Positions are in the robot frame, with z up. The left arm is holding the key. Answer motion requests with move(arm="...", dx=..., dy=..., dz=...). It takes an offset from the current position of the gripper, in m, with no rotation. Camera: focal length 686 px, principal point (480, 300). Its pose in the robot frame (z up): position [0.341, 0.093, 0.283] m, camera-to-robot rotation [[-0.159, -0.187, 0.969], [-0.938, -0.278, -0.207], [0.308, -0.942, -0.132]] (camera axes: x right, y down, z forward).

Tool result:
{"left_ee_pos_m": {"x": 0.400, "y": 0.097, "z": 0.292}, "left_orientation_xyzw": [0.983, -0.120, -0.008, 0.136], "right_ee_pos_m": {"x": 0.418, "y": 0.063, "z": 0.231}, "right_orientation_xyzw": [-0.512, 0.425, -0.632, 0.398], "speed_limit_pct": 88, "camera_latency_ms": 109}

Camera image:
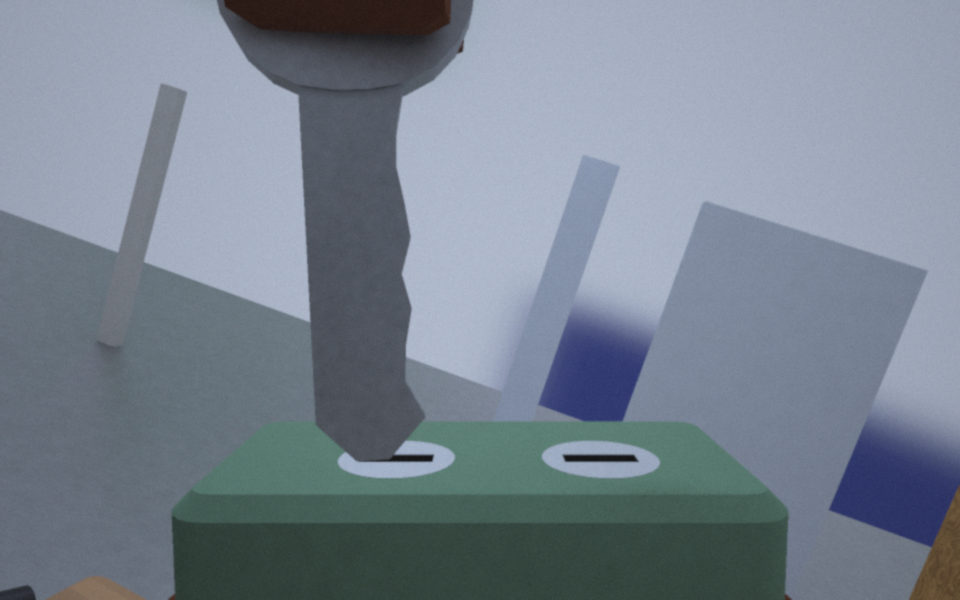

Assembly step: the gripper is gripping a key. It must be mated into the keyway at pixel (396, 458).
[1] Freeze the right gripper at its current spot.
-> move(arm="right", dx=0.000, dy=0.000, dz=0.000)
